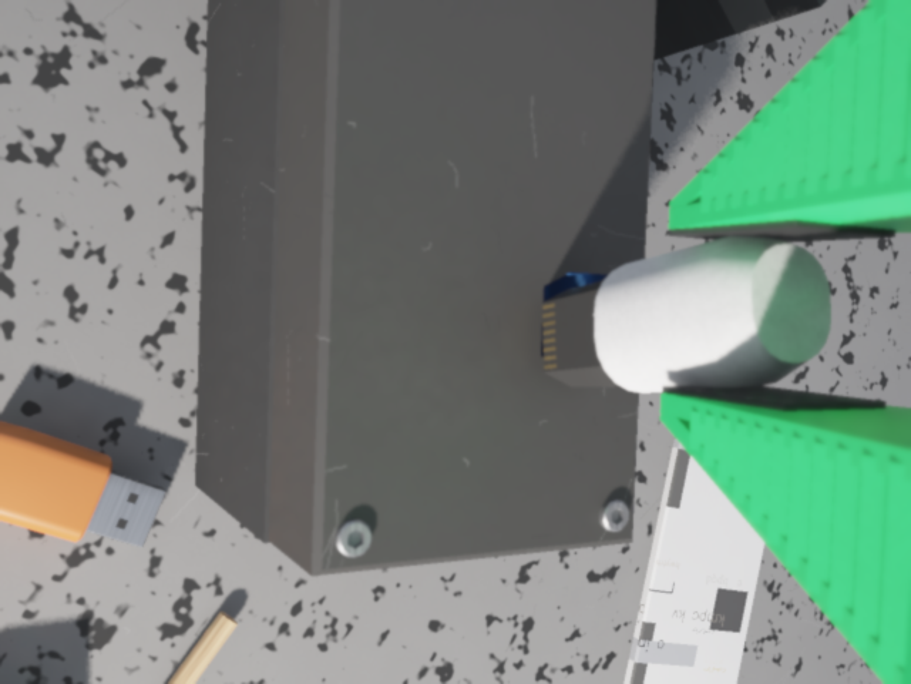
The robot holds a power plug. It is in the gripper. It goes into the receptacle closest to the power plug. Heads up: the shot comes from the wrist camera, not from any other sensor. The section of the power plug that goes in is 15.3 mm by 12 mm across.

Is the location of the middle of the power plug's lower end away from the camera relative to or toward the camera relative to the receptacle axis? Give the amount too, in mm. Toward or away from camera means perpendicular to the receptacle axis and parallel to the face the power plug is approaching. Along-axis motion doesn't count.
toward, 1.2 mm
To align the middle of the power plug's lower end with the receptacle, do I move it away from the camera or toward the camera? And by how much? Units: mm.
away, 1.2 mm
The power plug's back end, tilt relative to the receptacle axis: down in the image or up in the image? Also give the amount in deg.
up, 7 degrees
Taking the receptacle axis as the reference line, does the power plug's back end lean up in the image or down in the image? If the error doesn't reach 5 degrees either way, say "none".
up
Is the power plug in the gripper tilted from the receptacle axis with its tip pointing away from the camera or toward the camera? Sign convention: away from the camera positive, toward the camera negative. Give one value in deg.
4
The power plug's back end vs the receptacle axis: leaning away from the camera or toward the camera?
toward
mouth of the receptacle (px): (574, 321)
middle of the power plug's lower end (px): (575, 338)
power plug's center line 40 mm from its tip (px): (751, 309)
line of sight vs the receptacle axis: 35 degrees
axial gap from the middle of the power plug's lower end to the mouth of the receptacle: 2.4 mm
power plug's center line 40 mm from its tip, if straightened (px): (766, 354)
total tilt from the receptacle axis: 8 degrees
